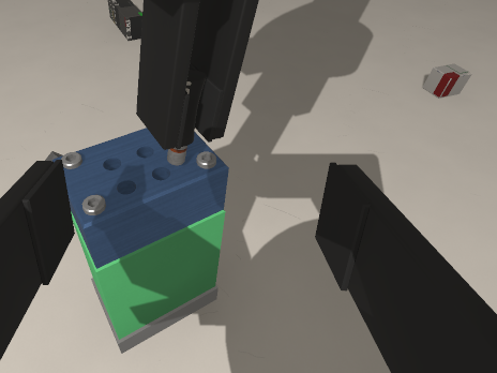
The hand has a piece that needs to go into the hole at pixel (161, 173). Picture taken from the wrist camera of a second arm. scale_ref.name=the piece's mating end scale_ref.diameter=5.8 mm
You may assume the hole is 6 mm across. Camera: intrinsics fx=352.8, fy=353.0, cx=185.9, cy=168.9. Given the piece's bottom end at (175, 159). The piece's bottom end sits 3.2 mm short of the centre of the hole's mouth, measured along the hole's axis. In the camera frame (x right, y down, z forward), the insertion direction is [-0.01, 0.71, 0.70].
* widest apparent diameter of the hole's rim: 19 px
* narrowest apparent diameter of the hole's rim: 13 px
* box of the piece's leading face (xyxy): [166, 154, 184, 165]
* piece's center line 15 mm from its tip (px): (182, 120)
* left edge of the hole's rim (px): (151, 174)
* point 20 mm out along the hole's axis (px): (158, 124)
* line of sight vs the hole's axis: 45 deg
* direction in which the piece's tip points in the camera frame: [-0.15, 0.76, 0.64]
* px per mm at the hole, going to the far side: 2.2
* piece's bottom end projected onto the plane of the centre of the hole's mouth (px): (175, 167)
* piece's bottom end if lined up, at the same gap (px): (160, 166)
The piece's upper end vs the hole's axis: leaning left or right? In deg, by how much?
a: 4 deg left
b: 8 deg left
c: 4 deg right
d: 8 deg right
d
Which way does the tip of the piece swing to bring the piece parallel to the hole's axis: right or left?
right
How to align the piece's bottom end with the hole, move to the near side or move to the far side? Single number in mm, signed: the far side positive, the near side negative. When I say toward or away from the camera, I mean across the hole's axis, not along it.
-2.8
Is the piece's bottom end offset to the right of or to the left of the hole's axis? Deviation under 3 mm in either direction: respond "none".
right
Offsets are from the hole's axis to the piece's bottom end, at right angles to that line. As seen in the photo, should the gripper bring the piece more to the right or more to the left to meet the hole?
It should bring it more to the left.
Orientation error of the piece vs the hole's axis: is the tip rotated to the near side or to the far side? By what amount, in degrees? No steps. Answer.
4 deg to the near side
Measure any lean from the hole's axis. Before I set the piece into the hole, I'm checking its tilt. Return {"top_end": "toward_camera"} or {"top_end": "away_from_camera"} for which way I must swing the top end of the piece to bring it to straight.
{"top_end": "toward_camera"}
